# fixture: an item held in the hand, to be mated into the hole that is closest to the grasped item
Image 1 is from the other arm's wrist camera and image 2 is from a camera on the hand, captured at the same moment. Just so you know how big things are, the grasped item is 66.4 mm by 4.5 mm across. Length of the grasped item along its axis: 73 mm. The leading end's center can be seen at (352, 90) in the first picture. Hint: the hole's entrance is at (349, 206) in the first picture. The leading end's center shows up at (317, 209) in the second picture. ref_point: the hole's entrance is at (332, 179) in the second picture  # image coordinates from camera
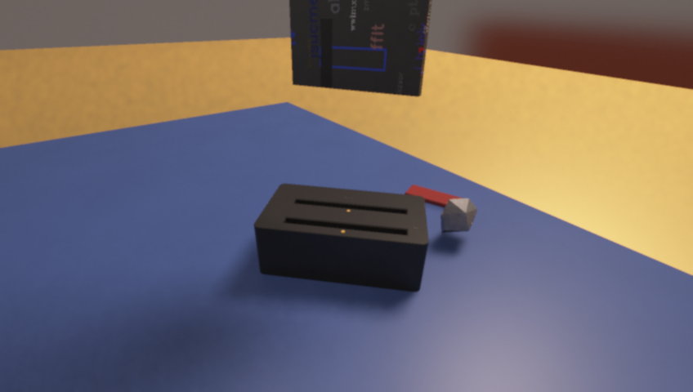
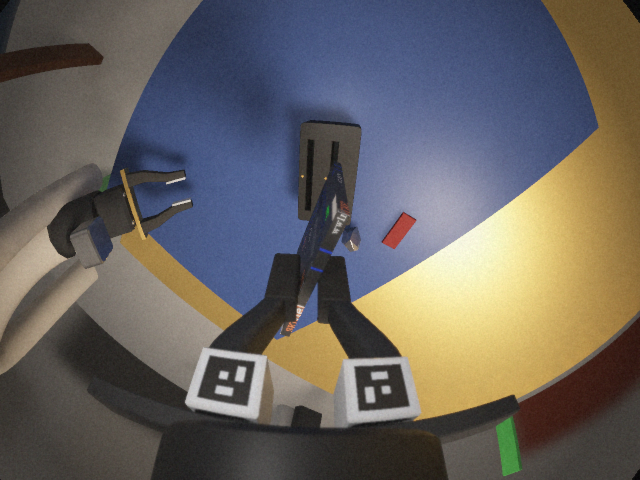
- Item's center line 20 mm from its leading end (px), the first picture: (354, 45)
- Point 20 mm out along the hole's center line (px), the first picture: (350, 175)
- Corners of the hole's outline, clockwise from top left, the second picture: (332, 141), (338, 142), (332, 213), (326, 212)
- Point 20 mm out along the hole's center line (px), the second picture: (330, 186)
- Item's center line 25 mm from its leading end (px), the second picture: (315, 228)
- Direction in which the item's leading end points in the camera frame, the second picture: [0.05, -0.53, 0.84]
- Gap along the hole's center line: 68.2 mm
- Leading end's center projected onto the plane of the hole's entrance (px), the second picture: (328, 178)
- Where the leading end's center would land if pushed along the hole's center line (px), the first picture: (348, 209)
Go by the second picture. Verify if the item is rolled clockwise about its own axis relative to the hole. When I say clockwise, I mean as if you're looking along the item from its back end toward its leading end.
Yes
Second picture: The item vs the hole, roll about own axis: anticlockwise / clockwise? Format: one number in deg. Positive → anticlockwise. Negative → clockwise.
-17
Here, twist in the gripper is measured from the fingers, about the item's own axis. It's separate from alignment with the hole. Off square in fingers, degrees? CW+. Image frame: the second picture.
+17°
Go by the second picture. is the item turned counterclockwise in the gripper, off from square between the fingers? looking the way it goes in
no
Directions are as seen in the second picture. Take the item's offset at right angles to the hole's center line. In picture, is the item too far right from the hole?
No
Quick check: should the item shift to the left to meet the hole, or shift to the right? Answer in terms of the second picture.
It should shift to the right.
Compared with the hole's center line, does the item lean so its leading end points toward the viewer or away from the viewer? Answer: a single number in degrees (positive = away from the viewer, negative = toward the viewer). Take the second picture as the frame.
2
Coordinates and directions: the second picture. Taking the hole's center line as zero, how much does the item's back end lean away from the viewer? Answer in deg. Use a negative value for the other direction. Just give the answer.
-2
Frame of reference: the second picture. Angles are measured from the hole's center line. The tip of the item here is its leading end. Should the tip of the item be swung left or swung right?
It should be swung right.
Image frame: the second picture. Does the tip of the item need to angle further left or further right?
Further right
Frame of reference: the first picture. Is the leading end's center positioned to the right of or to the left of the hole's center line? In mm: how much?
0.5 mm left
